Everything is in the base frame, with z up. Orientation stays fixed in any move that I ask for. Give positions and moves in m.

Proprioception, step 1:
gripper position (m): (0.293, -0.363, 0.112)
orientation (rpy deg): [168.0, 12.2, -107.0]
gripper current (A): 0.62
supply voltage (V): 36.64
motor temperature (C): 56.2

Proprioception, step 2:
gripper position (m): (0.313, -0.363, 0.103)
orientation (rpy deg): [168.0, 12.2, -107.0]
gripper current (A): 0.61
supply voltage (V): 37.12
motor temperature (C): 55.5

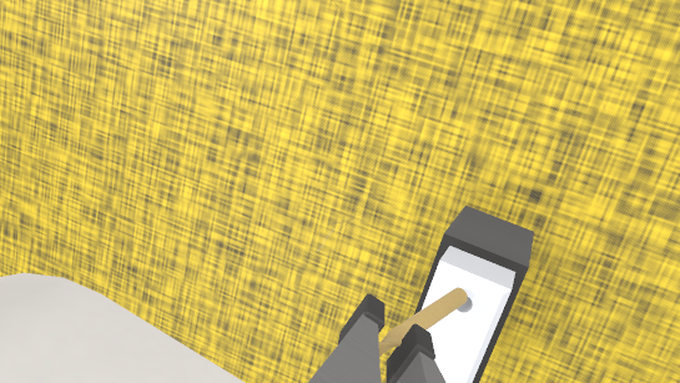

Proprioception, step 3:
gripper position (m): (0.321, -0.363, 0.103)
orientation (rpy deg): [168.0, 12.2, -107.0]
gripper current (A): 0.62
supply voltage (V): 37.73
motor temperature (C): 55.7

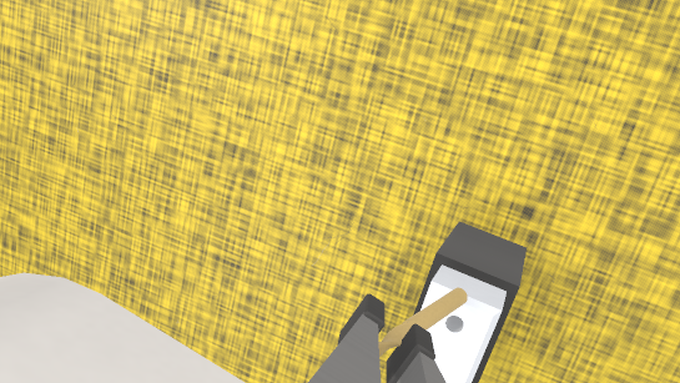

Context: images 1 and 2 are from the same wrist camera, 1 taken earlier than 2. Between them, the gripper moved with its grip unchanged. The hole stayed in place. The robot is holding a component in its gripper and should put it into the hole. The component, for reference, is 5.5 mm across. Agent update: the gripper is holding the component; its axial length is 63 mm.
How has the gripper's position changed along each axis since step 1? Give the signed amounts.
(0.028, 0.000, -0.009)
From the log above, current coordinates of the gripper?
(0.321, -0.363, 0.103)
